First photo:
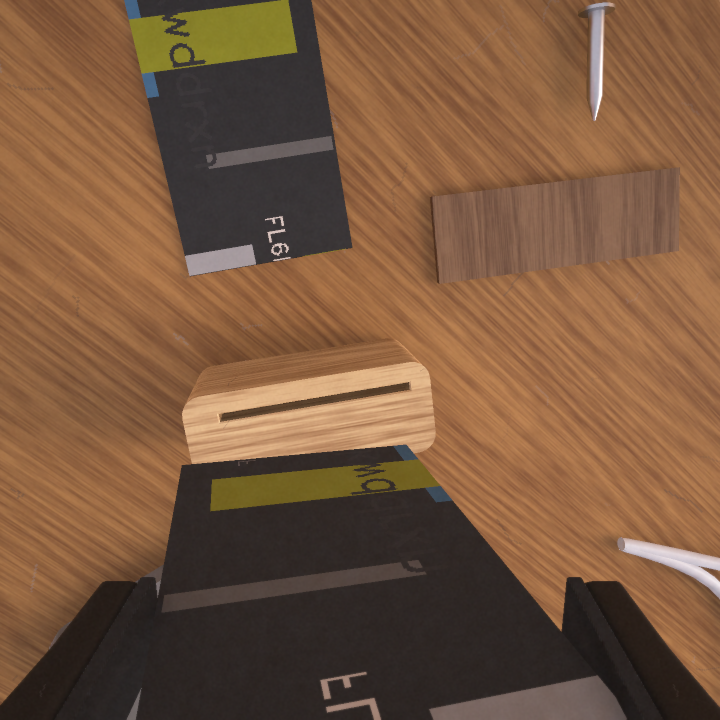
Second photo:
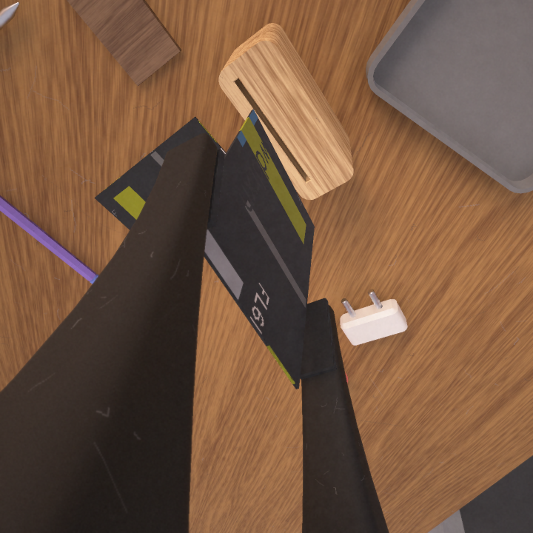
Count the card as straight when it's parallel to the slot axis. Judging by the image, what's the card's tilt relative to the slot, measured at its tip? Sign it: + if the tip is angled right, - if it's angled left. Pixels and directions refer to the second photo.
3°
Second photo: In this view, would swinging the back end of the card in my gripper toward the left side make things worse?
Yes
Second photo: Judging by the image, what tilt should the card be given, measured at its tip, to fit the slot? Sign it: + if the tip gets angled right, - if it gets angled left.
-3°
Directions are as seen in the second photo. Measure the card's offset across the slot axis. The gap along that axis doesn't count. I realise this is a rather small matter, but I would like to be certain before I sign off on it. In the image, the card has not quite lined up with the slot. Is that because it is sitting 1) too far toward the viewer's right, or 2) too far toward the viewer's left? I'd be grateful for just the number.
1
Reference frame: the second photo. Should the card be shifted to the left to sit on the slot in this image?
Yes
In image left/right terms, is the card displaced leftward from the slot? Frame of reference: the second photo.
No
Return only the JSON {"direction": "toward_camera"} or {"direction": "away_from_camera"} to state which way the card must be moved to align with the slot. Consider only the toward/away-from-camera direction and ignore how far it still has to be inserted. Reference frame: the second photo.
{"direction": "toward_camera"}
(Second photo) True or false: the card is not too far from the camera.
False
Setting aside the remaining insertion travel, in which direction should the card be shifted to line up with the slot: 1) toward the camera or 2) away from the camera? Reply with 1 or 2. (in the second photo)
1
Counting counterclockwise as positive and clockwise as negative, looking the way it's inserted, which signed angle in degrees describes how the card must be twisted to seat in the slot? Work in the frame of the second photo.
7°
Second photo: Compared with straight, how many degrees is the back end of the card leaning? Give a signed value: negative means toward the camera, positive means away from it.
-4°
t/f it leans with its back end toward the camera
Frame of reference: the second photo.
true
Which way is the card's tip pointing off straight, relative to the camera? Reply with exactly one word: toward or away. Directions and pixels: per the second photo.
away
